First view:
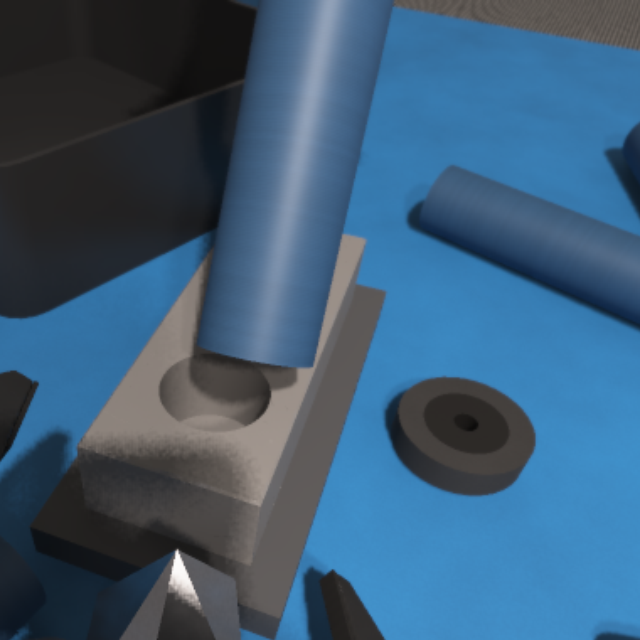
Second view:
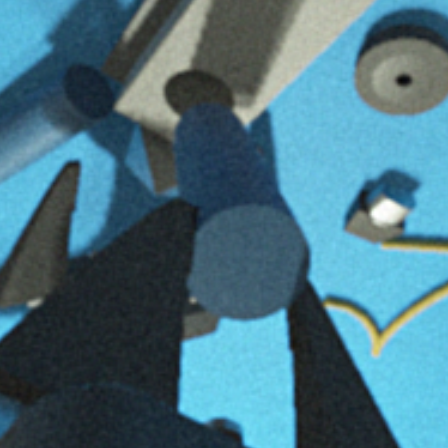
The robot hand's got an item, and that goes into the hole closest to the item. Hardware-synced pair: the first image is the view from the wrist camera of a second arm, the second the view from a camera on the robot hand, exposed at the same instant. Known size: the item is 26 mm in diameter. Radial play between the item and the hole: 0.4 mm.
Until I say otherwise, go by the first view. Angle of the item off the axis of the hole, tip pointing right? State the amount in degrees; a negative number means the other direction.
-6
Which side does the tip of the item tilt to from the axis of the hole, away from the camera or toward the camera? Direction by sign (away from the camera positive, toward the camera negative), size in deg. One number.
-35
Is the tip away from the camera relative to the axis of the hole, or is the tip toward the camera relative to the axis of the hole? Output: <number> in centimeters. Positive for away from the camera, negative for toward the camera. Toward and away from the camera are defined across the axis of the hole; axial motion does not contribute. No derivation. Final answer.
-0.25
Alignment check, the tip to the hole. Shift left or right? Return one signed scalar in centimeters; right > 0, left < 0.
-0.83
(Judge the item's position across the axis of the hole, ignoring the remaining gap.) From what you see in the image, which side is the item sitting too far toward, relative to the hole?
The right
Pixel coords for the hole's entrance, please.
(214, 390)
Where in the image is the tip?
(254, 354)
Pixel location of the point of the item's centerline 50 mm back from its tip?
(303, 113)
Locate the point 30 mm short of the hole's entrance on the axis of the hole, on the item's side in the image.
(221, 286)
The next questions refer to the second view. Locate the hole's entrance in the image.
(198, 98)
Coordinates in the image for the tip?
(210, 138)
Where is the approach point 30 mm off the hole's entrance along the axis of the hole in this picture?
(179, 158)
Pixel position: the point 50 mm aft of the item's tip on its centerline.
(224, 184)
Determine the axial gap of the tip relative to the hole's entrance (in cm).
1.45 cm
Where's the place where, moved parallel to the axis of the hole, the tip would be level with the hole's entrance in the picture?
(218, 110)
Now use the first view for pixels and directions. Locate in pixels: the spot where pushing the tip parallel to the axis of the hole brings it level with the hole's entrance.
(249, 401)
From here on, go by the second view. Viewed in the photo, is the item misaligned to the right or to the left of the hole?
Right
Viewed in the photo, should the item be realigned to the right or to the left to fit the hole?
Left
